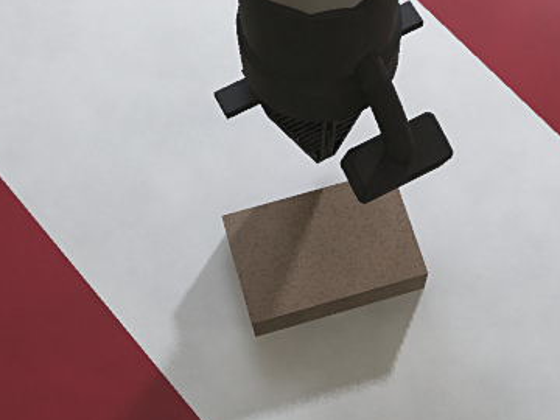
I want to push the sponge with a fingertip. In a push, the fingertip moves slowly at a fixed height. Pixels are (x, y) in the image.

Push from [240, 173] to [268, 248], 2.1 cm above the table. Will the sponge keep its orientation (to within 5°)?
No.
